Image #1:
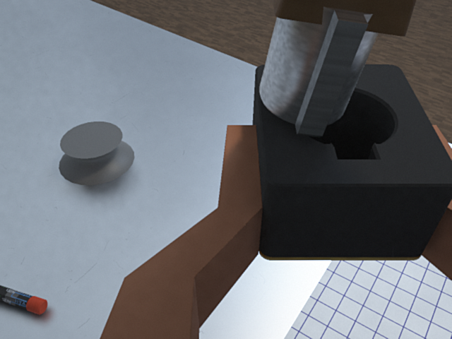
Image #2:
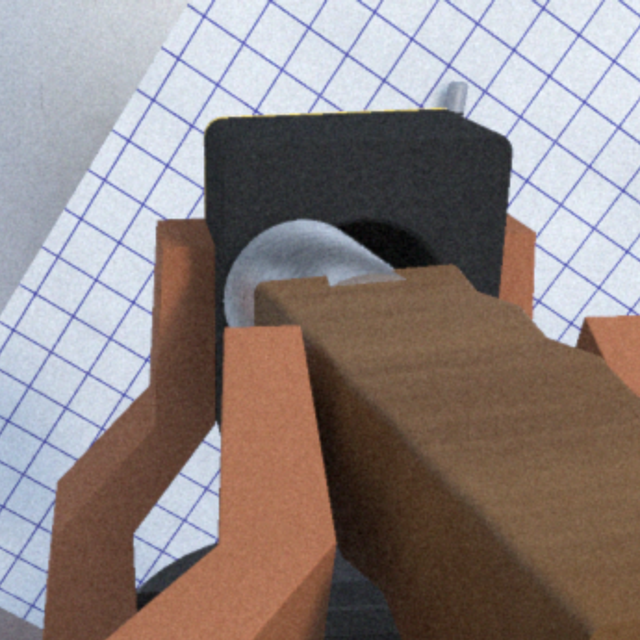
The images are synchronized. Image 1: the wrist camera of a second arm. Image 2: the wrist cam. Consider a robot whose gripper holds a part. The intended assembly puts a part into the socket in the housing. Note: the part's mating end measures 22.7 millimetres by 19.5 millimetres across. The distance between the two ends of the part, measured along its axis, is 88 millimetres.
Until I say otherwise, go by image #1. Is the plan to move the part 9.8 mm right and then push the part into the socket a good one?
Not yet. Tilt the part's back end 8.7° left, pivoting on its tip. Then make that move, and push it straight in.
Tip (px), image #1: (301, 100)
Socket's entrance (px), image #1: (343, 114)
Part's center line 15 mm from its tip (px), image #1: (321, 39)
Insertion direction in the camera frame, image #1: [0.00, 0.72, 0.70]
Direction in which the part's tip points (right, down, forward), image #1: [-0.15, 0.69, 0.71]
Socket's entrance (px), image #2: (361, 305)
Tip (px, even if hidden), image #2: (294, 292)
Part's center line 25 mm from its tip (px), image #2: (363, 358)
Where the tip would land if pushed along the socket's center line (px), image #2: (292, 288)
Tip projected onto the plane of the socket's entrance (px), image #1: (300, 106)
